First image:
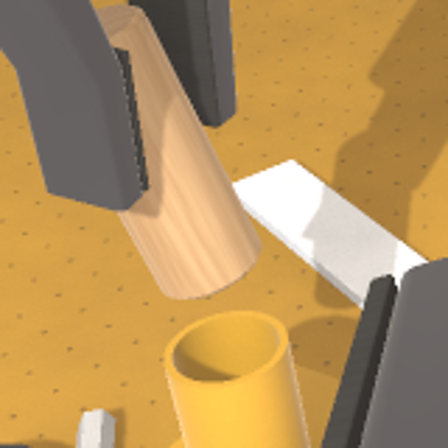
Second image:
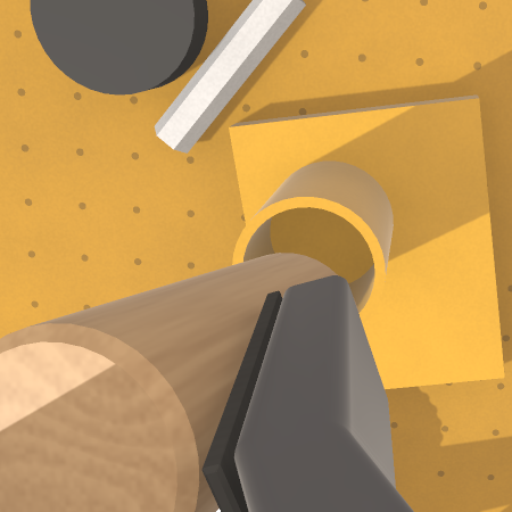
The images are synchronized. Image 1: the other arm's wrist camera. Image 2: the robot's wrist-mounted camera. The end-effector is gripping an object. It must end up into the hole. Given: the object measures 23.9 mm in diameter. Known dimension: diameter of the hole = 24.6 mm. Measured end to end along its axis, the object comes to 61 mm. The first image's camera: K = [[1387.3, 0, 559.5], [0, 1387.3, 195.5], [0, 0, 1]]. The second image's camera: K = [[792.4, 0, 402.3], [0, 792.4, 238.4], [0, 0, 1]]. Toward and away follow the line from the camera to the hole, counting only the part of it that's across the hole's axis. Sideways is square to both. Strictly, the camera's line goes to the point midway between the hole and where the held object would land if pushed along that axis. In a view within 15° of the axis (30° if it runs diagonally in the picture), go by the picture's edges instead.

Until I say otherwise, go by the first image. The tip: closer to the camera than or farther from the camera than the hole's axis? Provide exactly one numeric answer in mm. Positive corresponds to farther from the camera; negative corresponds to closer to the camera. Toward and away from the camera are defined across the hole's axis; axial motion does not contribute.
-1.3
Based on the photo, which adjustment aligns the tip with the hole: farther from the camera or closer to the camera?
Farther
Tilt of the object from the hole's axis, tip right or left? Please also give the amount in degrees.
13° right
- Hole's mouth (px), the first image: (226, 348)
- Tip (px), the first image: (213, 268)
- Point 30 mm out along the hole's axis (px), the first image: (201, 240)
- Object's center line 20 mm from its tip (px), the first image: (174, 196)
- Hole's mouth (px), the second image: (308, 271)
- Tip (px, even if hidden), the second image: (289, 326)
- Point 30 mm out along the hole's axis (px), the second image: (280, 333)
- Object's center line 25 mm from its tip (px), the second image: (227, 364)
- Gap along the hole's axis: 22.9 mm
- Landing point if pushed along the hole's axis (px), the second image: (310, 280)
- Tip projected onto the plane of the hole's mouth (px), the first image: (232, 350)
